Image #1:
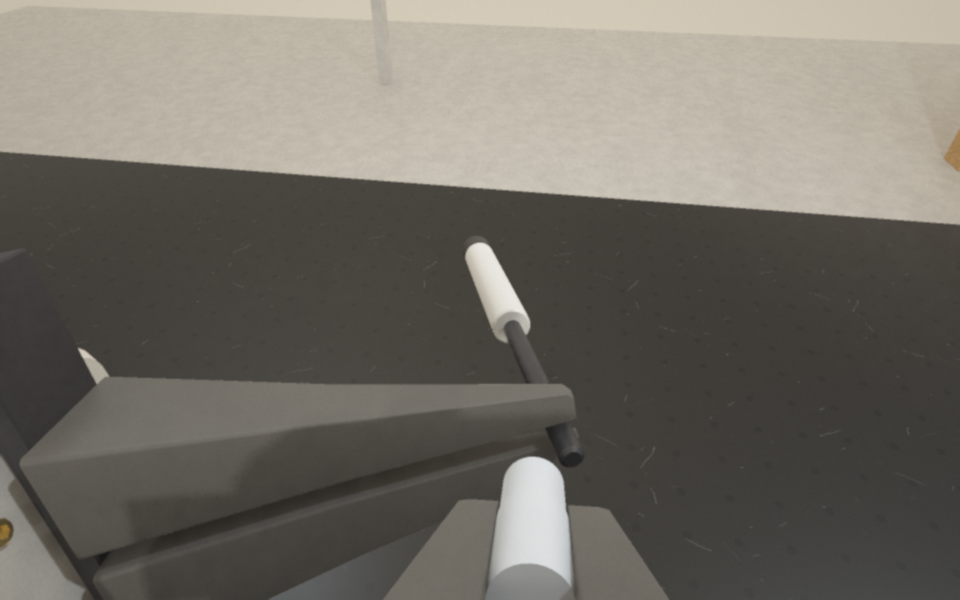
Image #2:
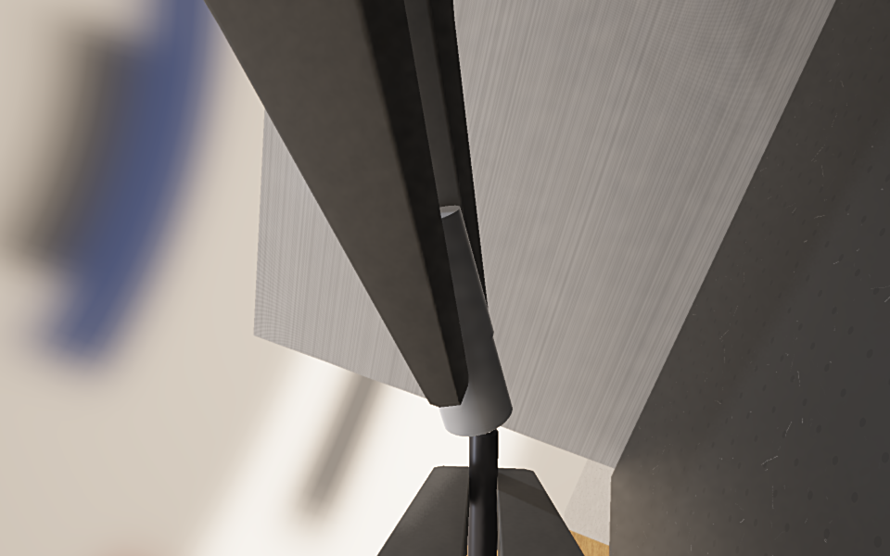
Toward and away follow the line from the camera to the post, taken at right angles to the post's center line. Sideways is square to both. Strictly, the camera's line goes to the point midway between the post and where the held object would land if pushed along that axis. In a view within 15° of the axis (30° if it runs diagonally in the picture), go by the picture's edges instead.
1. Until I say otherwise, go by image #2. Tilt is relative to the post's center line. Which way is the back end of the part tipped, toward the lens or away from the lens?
Toward the lens

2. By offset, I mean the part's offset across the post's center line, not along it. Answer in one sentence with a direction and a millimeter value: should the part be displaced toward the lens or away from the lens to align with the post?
It should be displaced 9.6 mm away from the lens.

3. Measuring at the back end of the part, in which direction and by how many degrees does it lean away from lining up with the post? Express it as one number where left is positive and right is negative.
+15°

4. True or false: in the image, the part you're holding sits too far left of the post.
True
